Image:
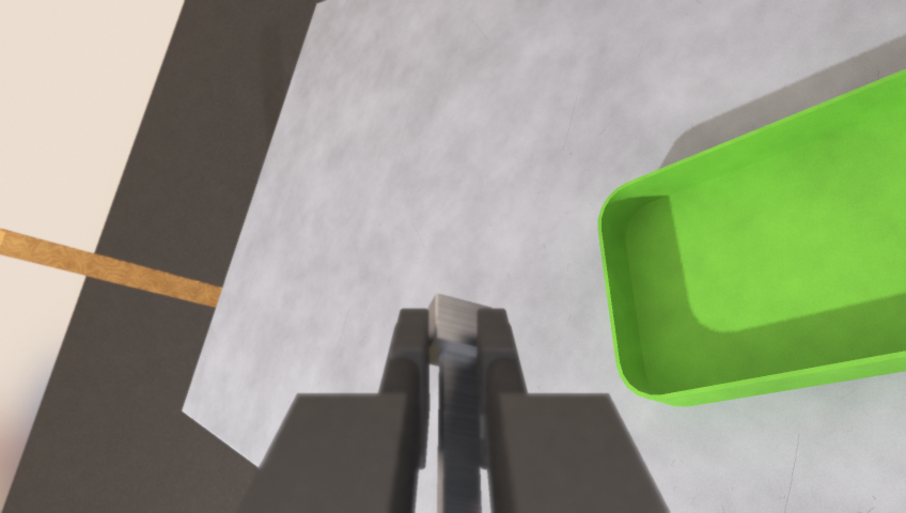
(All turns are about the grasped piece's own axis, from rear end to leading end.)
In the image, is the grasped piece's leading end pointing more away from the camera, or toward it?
away
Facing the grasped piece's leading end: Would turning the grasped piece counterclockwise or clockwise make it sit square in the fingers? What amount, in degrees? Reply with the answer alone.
clockwise, 22°
